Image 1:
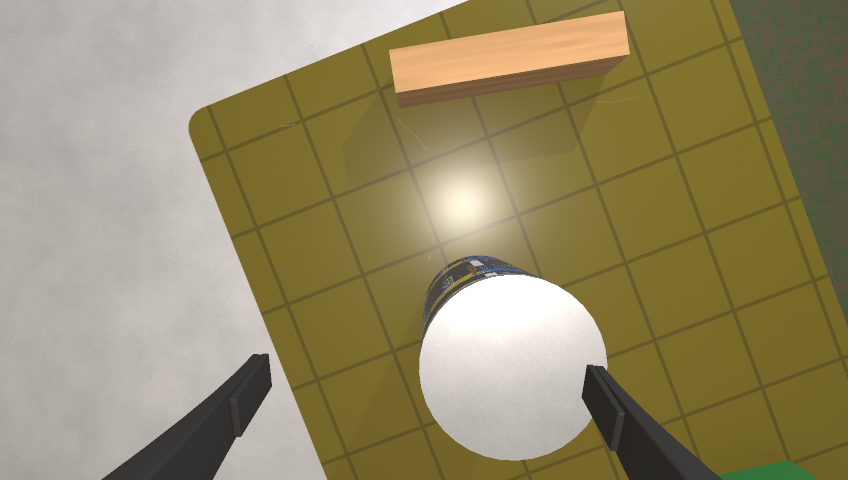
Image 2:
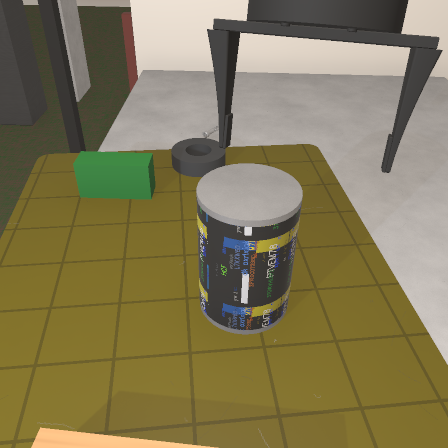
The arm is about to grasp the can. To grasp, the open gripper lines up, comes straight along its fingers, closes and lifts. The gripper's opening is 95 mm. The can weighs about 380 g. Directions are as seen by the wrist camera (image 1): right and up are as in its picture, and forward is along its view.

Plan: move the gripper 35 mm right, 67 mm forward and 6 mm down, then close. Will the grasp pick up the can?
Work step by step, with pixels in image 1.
Open fingertips: [399, 335] and [598, 341]
Their height above the table: 78 mm
Way in: clear.
The fingers overlap it by 35 mm from their tips.
Width at the pads: 73 mm
Once gripped, the pads press on it head-on.
Weight: about 380 g
Center of mass: [491, 331]
The pads can hold that.
Answer: Yes
